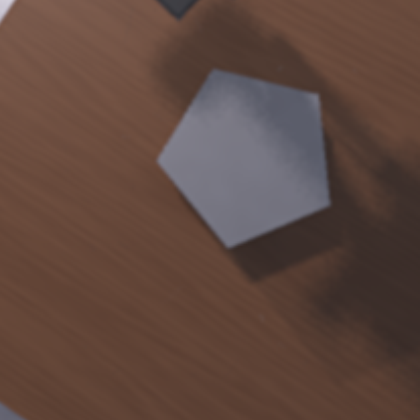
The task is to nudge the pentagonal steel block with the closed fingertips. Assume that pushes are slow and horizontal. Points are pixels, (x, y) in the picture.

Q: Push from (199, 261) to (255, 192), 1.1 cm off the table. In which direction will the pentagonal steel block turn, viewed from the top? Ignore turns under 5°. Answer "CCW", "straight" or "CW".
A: CCW
